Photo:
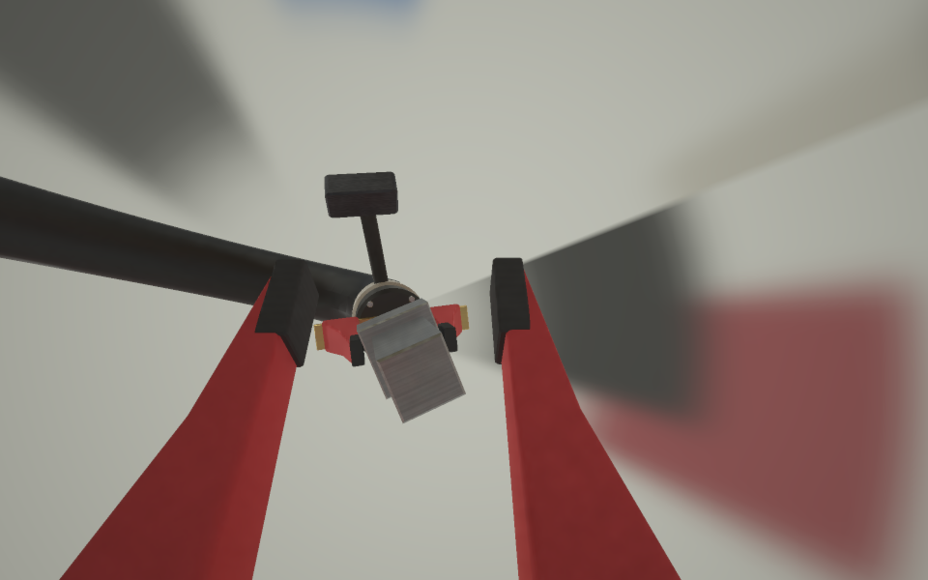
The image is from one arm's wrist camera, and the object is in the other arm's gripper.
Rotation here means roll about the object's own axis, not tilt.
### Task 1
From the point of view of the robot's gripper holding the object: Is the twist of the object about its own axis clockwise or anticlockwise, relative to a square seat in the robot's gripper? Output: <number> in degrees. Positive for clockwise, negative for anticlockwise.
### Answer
15.8
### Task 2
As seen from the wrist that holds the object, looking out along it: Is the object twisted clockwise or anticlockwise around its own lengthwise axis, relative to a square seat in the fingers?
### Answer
clockwise
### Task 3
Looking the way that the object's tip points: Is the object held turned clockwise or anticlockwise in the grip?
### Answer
clockwise
